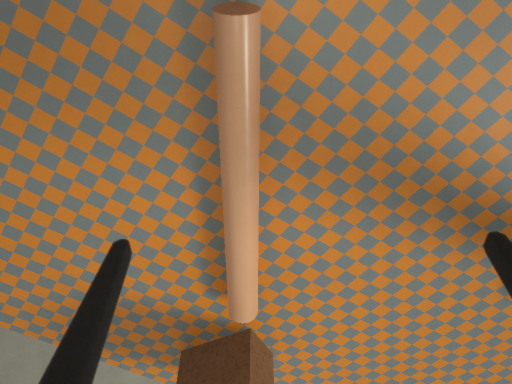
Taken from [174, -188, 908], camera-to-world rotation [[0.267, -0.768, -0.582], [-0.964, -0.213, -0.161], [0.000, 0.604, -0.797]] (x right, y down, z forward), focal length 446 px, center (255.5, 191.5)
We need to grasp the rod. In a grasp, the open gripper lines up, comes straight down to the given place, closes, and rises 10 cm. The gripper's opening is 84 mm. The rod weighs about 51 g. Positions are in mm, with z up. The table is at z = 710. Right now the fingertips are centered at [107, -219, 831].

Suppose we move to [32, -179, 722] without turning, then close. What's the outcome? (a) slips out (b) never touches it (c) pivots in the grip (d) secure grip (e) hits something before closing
e

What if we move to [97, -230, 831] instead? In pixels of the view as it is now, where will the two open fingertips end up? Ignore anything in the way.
[170, 281] and [502, 275]
